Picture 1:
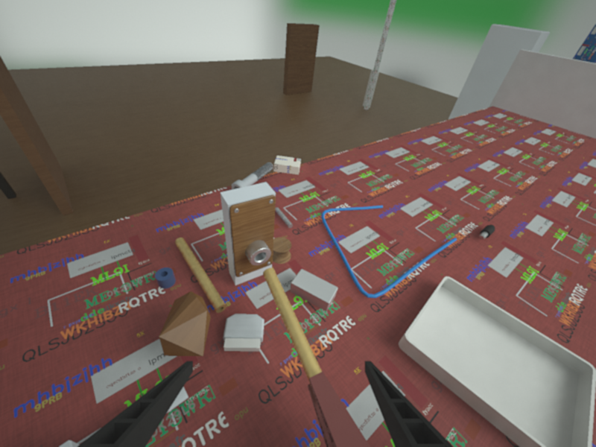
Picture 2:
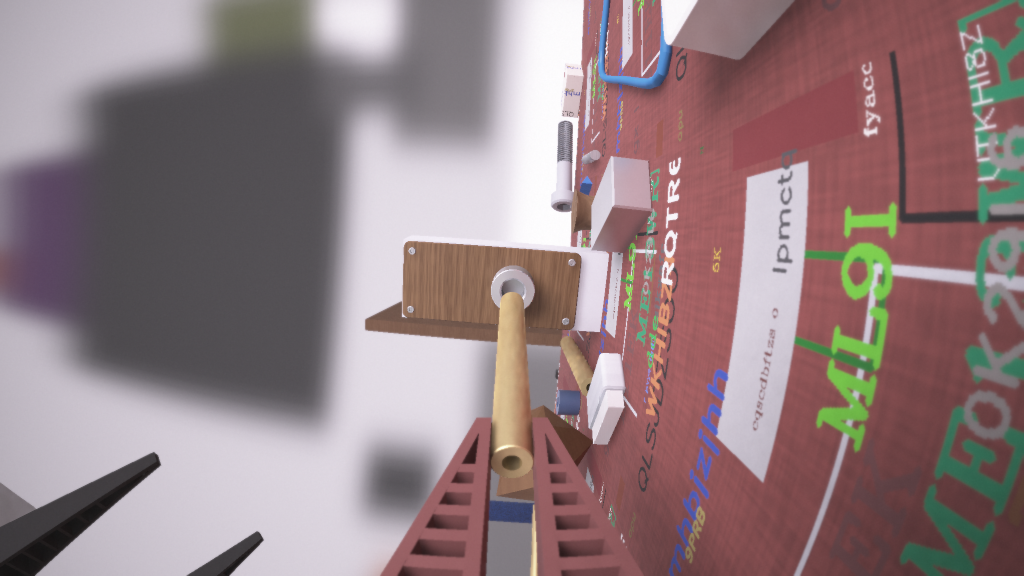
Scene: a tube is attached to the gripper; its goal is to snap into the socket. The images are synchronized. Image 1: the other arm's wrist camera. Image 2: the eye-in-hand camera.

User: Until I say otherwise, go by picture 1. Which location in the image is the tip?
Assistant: [268, 271]
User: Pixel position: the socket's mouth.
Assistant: [260, 257]
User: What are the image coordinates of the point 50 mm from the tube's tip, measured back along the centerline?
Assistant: [287, 314]
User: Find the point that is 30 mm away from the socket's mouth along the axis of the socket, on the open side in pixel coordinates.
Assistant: [273, 277]
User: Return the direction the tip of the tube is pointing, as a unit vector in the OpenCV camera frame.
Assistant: [-0.41, -0.65, 0.64]
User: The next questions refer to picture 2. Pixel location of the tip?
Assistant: [511, 303]
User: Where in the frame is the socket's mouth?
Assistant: [512, 291]
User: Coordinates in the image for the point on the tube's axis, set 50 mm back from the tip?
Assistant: [511, 347]
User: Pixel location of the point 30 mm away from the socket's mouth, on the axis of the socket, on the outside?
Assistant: [511, 305]
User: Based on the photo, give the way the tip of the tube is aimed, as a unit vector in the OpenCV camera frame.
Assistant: [0.00, -0.32, 0.95]
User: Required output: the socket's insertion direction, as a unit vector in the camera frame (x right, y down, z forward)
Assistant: [0.02, -0.22, 0.98]
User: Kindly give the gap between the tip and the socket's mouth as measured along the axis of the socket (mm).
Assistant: 21 mm
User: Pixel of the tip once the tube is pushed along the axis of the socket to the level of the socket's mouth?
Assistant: [512, 293]
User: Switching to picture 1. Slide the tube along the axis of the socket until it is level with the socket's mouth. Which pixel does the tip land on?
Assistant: [259, 257]
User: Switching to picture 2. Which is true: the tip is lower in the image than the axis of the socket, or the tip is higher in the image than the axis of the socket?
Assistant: lower
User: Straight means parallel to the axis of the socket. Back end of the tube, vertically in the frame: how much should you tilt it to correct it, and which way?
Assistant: 6°, up
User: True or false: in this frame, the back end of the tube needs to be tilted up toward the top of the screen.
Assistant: True
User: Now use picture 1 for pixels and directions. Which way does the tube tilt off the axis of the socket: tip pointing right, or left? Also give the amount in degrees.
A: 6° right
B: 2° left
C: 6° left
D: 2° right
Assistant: A
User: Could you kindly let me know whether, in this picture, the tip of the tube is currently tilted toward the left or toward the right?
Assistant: The tip is tilted toward the right.
